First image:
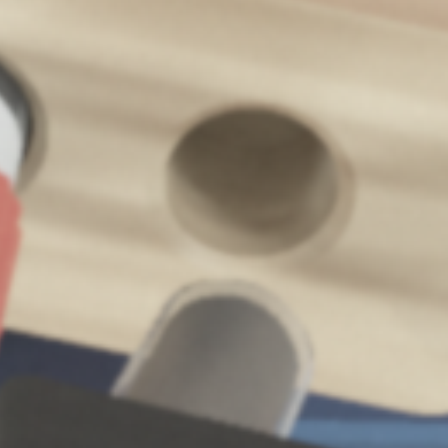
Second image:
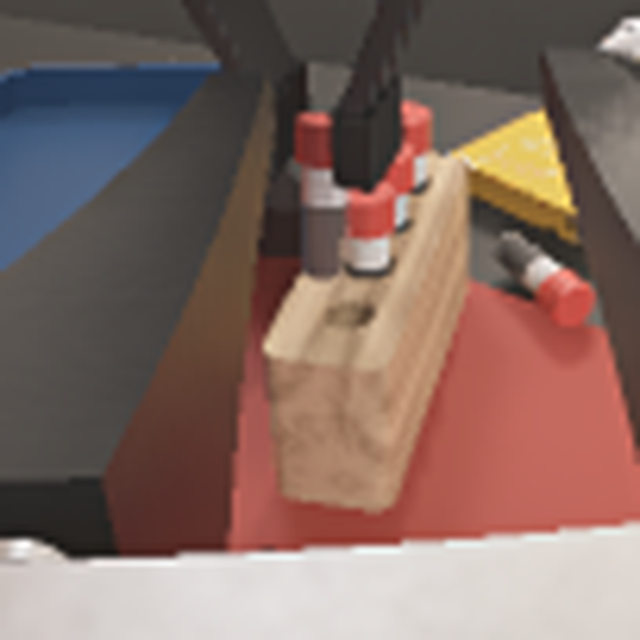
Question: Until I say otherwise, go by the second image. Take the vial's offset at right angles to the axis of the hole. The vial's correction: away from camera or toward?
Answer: Toward the camera.
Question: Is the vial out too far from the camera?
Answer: Yes
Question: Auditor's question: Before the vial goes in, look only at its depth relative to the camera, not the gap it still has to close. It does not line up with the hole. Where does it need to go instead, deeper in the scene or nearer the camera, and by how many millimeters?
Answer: Nearer the camera, 1.0 mm
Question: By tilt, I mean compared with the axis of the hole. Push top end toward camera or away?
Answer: toward
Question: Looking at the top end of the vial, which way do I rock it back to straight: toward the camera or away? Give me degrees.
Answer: Toward the camera, 14°
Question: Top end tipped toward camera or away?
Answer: away
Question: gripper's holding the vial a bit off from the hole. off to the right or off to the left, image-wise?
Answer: to the left
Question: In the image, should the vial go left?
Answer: No
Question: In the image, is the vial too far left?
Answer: Yes
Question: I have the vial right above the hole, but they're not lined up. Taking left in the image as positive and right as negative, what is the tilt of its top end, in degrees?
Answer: -4°
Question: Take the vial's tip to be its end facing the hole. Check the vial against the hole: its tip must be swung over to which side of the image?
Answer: Right
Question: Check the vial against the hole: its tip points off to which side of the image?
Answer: Left
